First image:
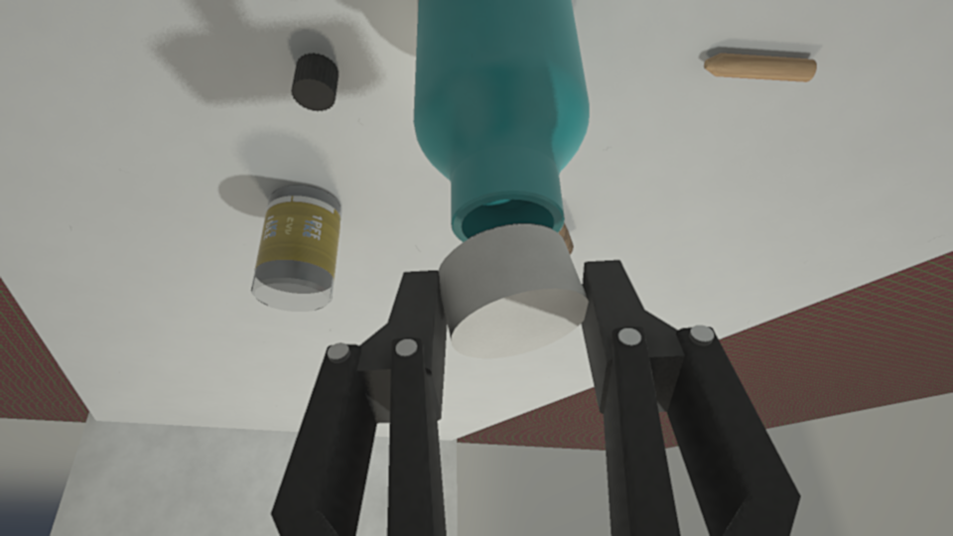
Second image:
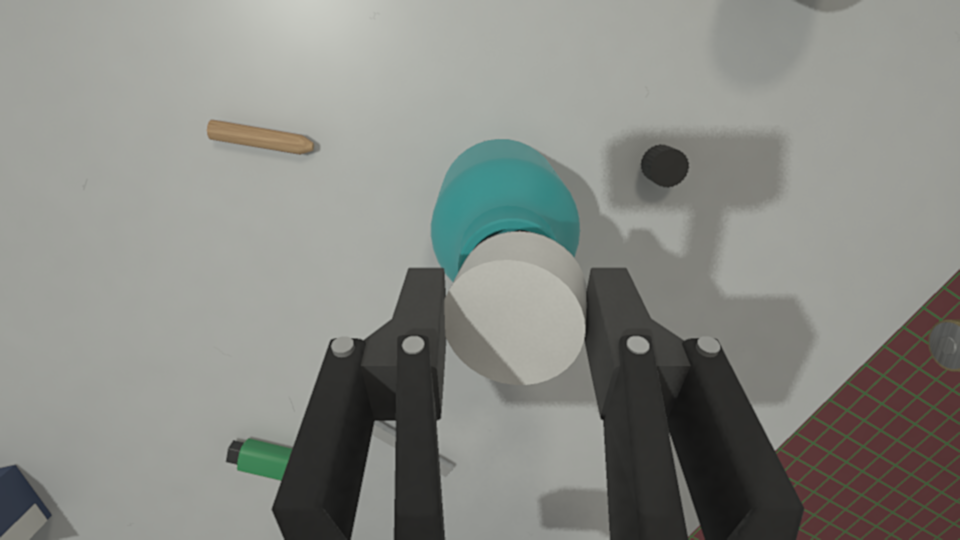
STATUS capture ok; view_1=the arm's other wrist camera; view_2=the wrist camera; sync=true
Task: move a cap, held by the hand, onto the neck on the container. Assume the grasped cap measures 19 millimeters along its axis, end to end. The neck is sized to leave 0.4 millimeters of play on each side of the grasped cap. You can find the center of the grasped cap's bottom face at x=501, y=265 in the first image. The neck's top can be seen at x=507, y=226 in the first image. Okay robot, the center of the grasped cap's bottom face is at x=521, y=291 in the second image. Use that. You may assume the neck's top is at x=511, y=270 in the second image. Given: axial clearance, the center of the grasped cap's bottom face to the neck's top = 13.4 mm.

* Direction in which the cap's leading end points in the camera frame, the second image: [0.21, -0.42, 0.88]

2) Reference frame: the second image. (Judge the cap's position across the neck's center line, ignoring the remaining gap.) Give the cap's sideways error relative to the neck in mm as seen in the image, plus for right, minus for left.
+2.1 mm

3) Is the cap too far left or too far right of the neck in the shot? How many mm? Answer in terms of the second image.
Right, 2.1 mm

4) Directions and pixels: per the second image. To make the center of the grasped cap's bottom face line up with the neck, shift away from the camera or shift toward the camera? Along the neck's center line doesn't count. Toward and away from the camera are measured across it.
Toward

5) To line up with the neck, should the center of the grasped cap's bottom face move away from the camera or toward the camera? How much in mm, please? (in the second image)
Toward, 1.6 mm

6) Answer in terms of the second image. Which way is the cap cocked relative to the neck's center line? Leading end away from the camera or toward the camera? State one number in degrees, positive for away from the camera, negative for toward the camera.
-2

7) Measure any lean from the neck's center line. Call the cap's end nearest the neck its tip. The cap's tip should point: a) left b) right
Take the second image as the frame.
a

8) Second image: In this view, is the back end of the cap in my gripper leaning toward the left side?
Yes
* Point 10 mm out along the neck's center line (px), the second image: x=512, y=282

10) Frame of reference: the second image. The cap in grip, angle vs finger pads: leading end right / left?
Right
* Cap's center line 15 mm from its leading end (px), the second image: x=514, y=317
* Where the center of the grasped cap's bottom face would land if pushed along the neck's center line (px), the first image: x=499, y=224
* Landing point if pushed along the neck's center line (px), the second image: x=518, y=273
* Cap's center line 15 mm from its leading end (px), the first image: x=516, y=312
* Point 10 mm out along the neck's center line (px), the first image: x=509, y=256
